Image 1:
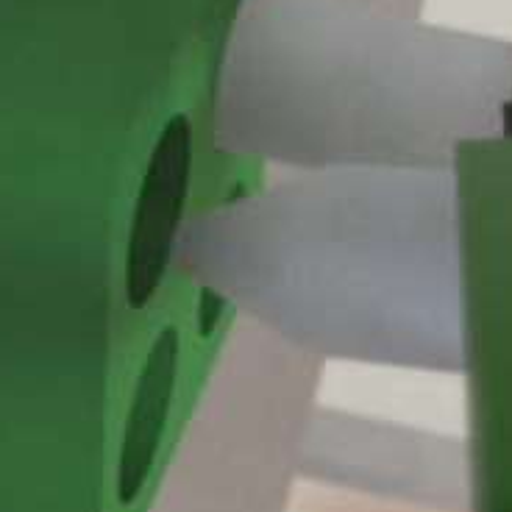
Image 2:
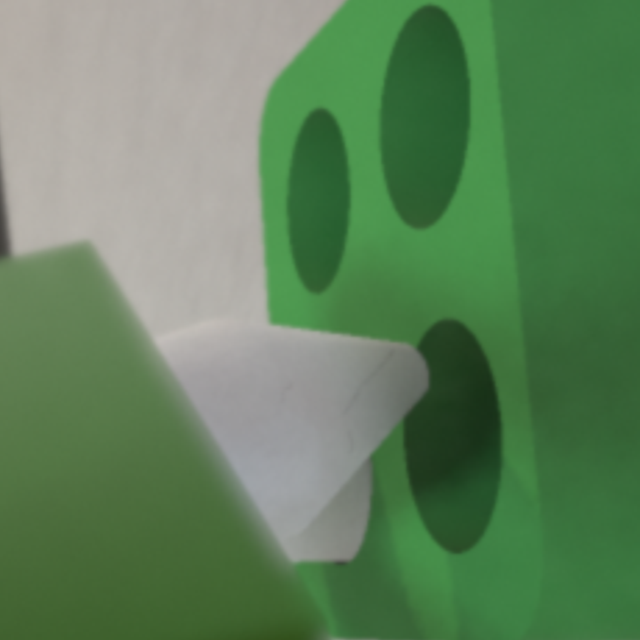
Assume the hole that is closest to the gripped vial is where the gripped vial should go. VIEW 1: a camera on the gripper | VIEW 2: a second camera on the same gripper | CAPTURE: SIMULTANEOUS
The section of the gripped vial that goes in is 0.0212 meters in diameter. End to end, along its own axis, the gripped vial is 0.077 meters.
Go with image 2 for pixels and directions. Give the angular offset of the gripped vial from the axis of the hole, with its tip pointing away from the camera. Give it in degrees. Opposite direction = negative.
15

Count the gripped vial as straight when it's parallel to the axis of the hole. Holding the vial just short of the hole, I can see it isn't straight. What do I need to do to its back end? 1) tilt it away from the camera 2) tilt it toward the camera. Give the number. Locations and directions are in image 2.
1

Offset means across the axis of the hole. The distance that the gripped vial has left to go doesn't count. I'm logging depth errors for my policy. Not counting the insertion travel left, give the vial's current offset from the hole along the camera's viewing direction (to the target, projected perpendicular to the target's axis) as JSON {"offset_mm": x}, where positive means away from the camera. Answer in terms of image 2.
{"offset_mm": 4}

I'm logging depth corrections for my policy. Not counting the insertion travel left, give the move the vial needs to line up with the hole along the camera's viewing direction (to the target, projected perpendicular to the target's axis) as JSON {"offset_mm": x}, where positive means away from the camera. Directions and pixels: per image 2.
{"offset_mm": -4}

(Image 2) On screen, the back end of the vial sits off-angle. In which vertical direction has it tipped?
Down

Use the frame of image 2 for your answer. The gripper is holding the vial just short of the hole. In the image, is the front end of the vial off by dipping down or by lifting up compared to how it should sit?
up
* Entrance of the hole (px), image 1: [160, 210]
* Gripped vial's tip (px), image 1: [183, 245]
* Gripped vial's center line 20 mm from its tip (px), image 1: [338, 260]
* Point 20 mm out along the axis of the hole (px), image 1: [336, 250]
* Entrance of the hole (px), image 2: [449, 435]
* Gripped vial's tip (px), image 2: [410, 369]
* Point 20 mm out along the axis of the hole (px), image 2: [243, 436]
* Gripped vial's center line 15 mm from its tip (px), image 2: [284, 415]
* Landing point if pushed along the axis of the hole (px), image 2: [430, 369]
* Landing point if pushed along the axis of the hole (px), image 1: [166, 241]

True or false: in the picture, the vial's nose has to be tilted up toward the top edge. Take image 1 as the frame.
True

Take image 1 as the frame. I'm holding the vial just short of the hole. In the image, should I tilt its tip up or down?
Up

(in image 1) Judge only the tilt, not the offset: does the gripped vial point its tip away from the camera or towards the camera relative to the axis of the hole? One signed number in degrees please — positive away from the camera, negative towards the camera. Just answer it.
21

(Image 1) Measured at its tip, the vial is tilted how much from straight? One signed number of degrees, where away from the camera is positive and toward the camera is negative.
+21°
